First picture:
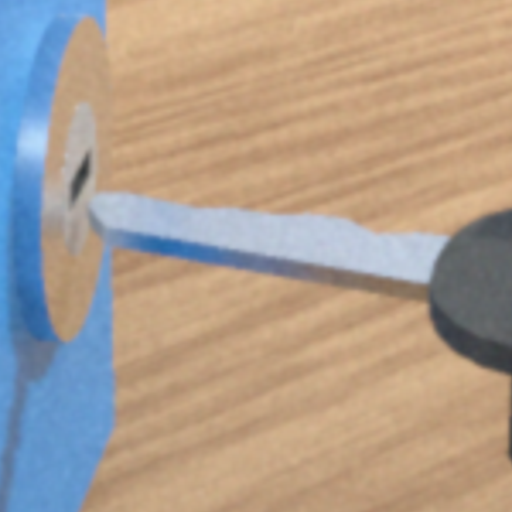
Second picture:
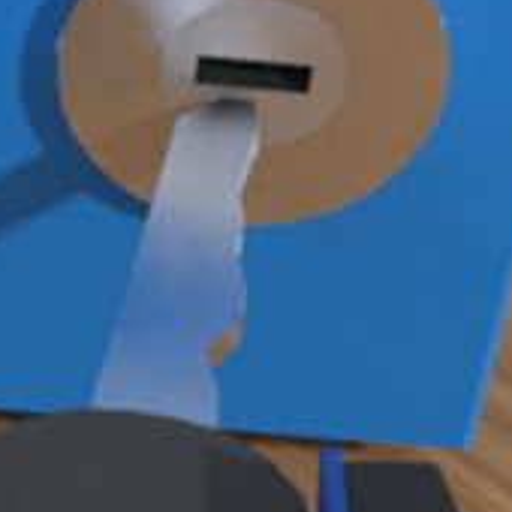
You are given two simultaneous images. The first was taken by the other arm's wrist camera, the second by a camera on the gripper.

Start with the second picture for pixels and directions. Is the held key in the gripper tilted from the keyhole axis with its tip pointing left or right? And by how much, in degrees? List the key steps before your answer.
Tip at [238, 110]
30 mm back along its center line: [160, 403]
If it were straight, that would be at [257, 415]
The difference has a component of 95.4 px left
At about 16.0 px/mm, that's 95.4 / 16.0 = 6.0 mm
Its back end leans asin(6.0 / 30) = 12° that way, so its tip points right
=> right, 12 degrees

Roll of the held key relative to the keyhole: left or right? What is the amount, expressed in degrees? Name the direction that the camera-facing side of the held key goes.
left, 6 degrees

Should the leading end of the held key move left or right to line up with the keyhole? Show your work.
Tip at [238, 110], keyhole at [253, 74]
Gap along the axis ≈ 1.4 mm
Pushed straight in, it lands at [237, 98]
Its miss has a component of 17.3 px left
Scale that way ≈ 13.28 px/mm
Offset = 17.3 / 13.28 = 1.3 mm
=> right

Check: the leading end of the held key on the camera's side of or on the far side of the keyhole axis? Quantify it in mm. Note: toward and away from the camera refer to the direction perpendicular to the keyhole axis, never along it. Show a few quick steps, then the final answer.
The second picture: tip at [238, 110], keyhole at [253, 74]
The first picture: tip at [93, 208], keyhole at [79, 179]
Let g be the gap along the axis, d the offset away from the second picture's camera, and s the offset to the right in the second picture
s ≈ -1.3 mm
In the second picture it looks 2.6 mm out along the axis: 0.61 g + 0.79 d + 0.01 s = 2.6
In the first picture it looks 1.4 mm out along the axis: 0.98 g + 0.12 d + 0.17 s = 1.4
Solving: g = 1.4 mm, d = 2.2 mm
=> far side, 2.2 mm

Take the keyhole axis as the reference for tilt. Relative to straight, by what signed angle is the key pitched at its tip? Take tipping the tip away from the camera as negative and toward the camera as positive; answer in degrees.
-2°
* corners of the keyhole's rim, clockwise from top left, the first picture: [89, 146], [90, 173], [69, 213], [68, 185]
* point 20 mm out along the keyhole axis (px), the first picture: [299, 194]
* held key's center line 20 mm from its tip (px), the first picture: [302, 245]
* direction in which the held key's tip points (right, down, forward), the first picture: [-0.94, -0.15, 0.31]
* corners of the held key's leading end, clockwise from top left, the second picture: [222, 97], [254, 101], [253, 122], [222, 118]
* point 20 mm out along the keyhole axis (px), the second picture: [267, 260]
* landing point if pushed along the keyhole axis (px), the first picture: [78, 207]
